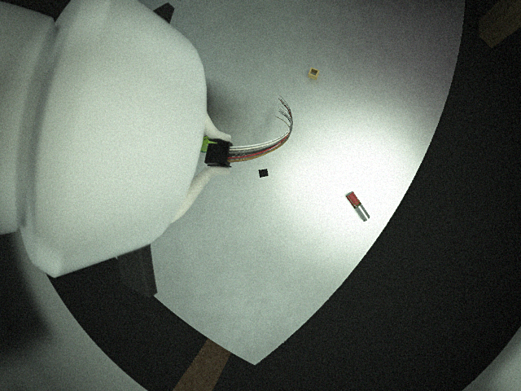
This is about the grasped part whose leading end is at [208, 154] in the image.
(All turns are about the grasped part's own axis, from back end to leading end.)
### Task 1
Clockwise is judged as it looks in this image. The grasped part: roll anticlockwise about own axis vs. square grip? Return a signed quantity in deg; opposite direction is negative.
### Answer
-14.5

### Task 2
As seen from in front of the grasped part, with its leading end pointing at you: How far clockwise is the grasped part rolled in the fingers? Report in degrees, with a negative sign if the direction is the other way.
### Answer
-14.5

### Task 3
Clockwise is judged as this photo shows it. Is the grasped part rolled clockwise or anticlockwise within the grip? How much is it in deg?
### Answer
Clockwise, 14.5°
